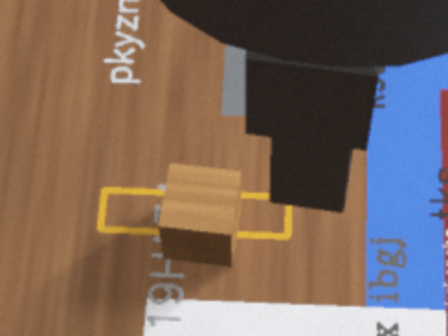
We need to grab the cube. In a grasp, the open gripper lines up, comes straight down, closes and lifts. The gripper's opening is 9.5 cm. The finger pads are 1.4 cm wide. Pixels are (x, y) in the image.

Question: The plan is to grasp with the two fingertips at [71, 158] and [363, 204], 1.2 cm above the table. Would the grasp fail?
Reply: No
